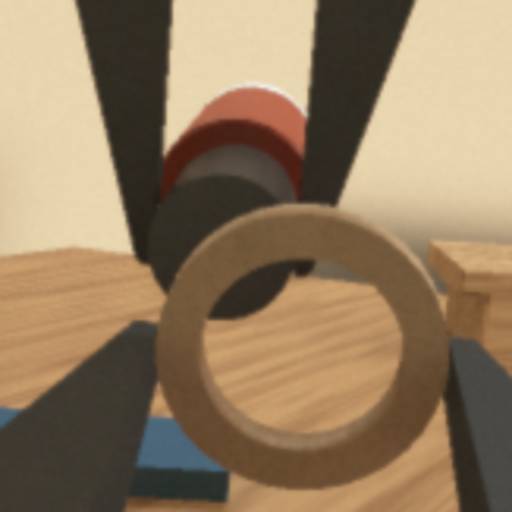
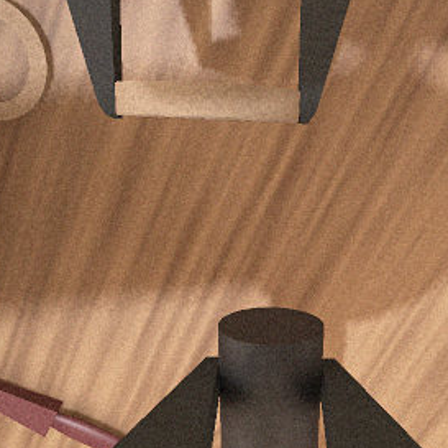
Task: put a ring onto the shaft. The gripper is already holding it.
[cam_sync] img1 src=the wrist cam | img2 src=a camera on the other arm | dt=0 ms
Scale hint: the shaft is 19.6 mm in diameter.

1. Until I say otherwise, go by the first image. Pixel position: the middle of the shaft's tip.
(221, 248)
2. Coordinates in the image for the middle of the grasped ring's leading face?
(302, 342)
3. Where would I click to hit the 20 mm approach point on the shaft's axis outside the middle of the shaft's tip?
(211, 283)
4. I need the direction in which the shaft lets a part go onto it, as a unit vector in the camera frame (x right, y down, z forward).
[0.03, -0.27, 0.96]
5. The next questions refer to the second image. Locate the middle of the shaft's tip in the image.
(271, 324)
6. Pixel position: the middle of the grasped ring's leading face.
(208, 119)
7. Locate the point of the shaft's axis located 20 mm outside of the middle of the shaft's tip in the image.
(272, 214)
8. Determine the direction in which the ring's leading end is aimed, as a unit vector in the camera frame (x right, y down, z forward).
[-0.04, 0.93, 0.36]
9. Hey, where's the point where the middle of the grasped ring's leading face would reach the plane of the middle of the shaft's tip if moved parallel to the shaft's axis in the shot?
(214, 320)
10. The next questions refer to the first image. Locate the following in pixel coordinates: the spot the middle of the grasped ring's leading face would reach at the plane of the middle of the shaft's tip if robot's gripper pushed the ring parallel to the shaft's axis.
(301, 270)
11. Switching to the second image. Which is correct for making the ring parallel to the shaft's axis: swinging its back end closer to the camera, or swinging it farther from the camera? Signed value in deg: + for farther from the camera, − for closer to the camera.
-4
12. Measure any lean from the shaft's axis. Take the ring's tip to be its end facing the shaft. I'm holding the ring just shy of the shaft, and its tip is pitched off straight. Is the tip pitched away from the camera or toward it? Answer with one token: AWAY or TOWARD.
TOWARD
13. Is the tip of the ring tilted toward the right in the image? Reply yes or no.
no
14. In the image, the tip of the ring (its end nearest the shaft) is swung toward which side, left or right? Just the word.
left
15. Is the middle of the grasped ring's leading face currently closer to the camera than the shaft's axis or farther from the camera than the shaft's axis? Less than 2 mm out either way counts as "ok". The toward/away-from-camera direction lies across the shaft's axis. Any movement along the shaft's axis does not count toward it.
farther
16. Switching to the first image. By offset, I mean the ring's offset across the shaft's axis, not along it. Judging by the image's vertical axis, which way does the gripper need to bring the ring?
Up
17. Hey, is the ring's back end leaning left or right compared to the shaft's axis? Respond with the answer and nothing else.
left
